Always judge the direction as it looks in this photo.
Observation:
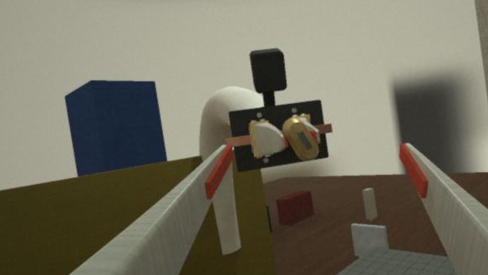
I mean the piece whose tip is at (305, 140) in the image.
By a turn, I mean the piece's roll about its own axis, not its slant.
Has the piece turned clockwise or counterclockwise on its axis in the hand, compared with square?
Counterclockwise
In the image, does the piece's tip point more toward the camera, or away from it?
Toward
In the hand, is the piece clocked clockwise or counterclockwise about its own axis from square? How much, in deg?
23° counterclockwise
